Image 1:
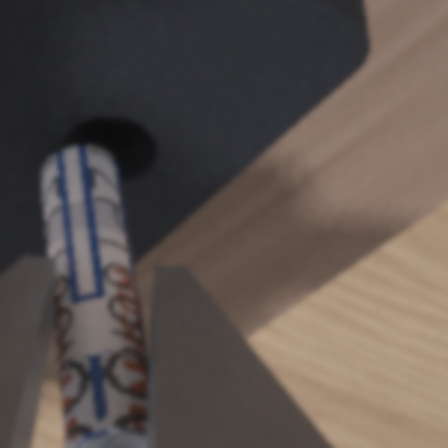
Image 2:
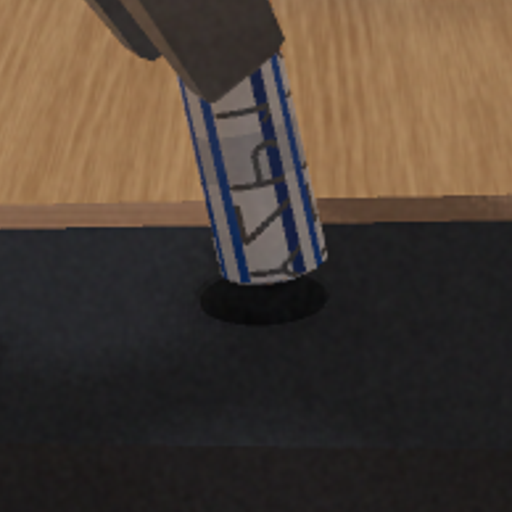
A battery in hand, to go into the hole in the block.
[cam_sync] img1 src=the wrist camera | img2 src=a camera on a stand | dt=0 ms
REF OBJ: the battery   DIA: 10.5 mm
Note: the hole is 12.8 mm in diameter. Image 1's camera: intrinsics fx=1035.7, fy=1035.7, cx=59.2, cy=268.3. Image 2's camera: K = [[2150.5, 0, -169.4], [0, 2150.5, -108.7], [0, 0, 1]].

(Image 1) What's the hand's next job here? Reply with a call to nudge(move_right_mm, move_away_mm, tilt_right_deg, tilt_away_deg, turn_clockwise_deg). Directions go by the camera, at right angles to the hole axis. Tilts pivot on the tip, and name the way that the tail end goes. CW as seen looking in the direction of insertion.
nudge(3.9, 0.1, -9, 4, 0)
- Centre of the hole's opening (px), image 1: x=110, y=152
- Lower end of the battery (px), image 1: x=80, y=173
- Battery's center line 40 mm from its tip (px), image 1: x=111, y=425
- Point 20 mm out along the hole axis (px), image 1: x=100, y=266
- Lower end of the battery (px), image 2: x=274, y=267
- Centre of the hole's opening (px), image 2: x=263, y=294
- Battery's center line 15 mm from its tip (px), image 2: x=242, y=121
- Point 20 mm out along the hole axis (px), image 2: x=245, y=109
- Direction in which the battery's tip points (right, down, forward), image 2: [0.24, 0.97, 0.10]
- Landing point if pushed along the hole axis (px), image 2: x=278, y=309
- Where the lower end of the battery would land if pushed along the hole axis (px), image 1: x=82, y=148
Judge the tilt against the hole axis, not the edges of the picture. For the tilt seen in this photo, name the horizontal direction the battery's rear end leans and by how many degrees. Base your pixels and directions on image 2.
Left, 7°
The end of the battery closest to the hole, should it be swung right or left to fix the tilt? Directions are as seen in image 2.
It should be swung left.
